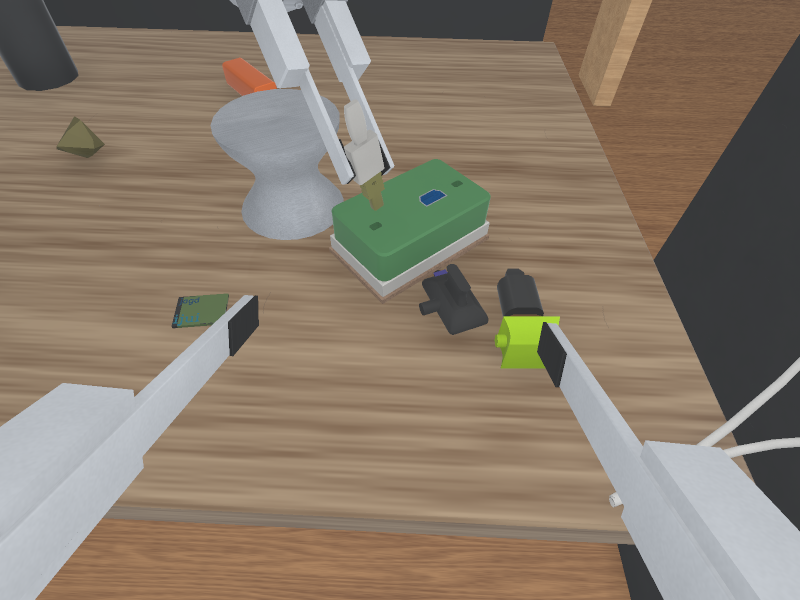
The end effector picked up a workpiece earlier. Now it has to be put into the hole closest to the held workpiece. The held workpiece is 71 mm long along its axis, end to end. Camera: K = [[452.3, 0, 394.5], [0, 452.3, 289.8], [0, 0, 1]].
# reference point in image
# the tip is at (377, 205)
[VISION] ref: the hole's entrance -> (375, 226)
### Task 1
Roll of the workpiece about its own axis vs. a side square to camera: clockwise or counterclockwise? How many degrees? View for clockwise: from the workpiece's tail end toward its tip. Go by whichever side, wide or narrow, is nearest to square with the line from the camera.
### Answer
Can't tell exactly from this view: somewhere between 6° counterclockwise and 36° counterclockwise. A closer look or another angle would help.
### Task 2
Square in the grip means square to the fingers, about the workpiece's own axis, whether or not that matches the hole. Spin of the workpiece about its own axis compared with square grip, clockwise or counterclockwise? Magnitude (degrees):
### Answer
Hard to tell from this view: probably between 8° clockwise and 22° counterclockwise. A closer look or another angle would help.
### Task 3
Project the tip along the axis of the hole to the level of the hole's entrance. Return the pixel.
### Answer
(377, 226)
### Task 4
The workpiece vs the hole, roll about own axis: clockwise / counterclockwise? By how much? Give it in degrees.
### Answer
Can't tell exactly from this view: probably between 14° clockwise and 15° counterclockwise. I'd look again from closer, or from another side.
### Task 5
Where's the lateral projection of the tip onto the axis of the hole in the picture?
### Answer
(375, 205)
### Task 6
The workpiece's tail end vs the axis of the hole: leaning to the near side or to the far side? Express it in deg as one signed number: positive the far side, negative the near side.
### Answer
-8
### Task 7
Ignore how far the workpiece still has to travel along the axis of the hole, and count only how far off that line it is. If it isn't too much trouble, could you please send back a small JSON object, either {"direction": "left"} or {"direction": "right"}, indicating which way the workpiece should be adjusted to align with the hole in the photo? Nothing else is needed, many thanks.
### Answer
{"direction": "left"}
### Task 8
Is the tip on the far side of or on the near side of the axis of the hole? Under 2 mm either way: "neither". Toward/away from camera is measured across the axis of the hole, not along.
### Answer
neither
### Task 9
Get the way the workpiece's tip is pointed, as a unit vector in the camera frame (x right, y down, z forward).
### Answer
[0.14, 0.52, 0.84]
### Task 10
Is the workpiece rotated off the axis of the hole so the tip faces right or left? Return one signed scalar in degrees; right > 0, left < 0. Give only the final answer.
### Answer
9
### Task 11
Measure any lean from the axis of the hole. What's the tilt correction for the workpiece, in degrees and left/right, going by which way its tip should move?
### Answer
9° left
